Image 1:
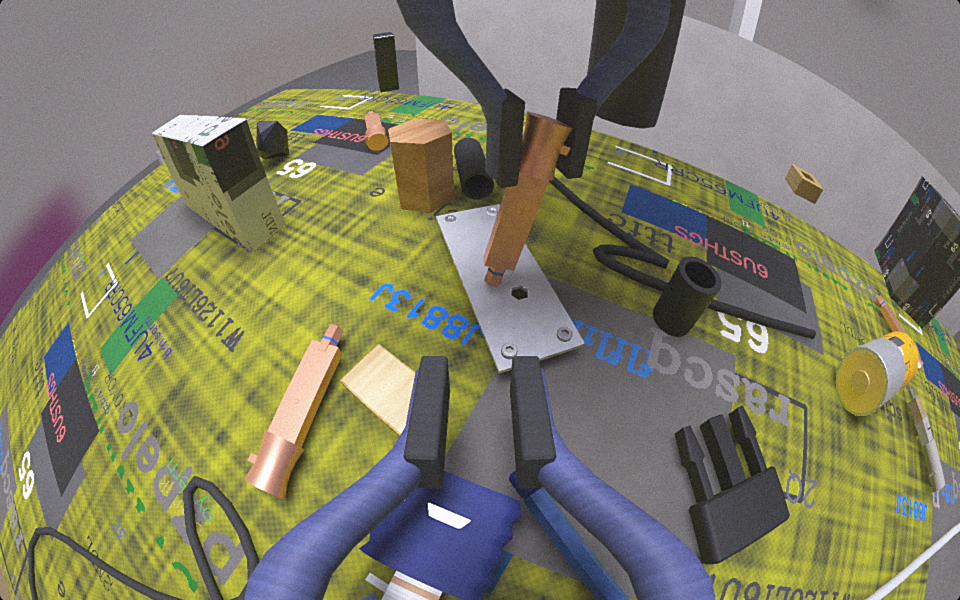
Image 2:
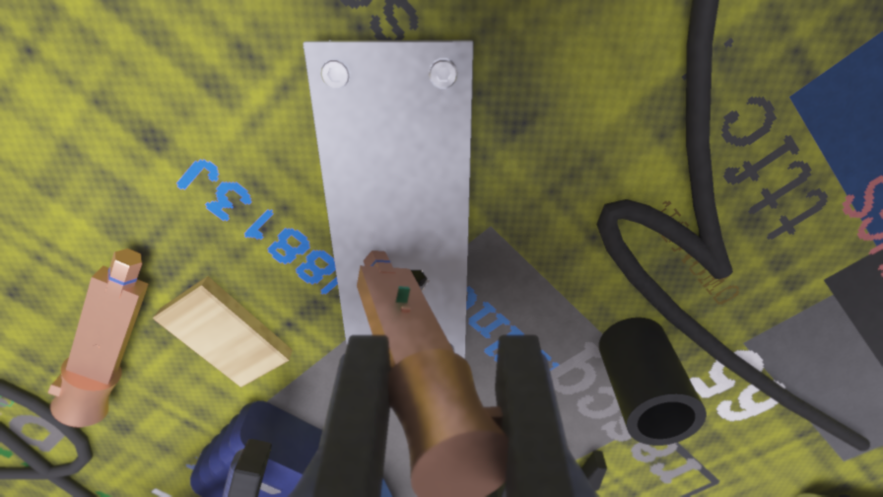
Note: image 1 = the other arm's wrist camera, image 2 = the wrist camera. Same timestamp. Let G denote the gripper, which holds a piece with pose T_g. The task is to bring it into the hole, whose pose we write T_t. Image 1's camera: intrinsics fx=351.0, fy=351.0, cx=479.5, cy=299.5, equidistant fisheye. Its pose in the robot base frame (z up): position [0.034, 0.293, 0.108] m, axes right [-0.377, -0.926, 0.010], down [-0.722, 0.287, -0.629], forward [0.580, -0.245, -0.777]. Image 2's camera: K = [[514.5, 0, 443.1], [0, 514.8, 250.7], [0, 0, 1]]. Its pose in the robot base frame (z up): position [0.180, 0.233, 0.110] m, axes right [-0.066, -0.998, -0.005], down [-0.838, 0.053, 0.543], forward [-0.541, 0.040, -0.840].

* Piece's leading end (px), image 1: [492, 282]
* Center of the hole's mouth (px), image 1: [519, 292]
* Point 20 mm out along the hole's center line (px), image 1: [525, 253]
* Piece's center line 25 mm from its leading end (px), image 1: [512, 224]
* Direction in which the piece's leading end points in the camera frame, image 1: [-0.26, 0.75, 0.60]
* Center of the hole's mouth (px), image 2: [414, 280]
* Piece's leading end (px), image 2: [376, 261]
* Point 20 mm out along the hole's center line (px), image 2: [409, 336]
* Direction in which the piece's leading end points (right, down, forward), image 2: [-0.30, -0.42, 0.86]
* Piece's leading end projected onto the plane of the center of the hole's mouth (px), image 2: [376, 257]
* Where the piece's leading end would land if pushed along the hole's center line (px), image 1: [491, 284]
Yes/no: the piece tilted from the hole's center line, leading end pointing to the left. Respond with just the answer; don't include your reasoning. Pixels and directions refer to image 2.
Yes
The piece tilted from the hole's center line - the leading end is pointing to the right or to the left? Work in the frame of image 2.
Left
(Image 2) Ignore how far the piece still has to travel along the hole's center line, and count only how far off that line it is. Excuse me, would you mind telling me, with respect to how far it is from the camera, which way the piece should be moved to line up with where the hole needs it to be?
Farther from the camera
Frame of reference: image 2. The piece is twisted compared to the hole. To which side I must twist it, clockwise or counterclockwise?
Counterclockwise
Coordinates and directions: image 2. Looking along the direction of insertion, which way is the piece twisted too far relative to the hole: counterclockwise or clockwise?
clockwise
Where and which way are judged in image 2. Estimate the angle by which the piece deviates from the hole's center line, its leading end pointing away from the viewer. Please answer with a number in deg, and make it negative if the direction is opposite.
10
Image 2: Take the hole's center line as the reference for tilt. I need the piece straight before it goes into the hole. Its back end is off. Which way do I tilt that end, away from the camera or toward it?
Away from the camera.
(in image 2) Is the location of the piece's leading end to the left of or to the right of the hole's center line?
Left
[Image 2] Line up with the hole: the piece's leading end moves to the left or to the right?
Right
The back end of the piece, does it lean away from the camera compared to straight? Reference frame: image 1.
Yes
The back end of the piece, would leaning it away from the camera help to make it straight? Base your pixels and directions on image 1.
No
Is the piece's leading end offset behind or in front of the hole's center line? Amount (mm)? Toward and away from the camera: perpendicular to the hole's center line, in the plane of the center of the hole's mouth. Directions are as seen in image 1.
2.4 mm behind
